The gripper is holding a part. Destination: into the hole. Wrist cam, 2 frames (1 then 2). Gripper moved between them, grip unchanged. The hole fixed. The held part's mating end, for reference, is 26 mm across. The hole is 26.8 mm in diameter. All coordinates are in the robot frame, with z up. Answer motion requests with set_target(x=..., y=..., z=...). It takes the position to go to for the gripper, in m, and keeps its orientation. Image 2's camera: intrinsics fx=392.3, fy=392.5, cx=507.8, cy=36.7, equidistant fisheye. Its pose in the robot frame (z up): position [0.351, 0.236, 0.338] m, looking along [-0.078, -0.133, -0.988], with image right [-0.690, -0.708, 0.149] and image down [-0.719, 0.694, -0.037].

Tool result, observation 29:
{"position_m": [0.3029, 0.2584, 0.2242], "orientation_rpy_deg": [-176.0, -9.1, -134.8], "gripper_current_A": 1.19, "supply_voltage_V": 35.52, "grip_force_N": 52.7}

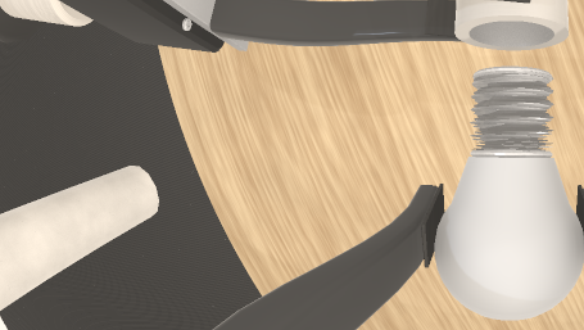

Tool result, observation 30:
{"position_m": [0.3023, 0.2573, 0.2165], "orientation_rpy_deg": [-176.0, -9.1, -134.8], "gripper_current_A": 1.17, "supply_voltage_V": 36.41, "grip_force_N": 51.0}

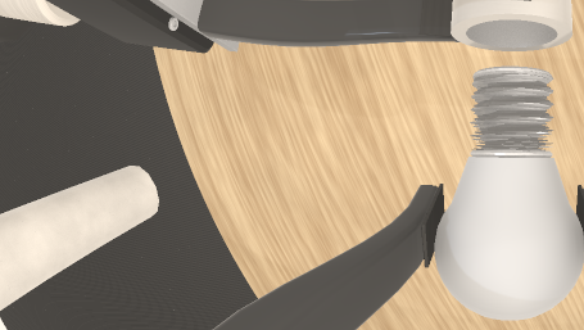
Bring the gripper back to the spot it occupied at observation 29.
set_target(x=0.3029, y=0.2584, z=0.2242)
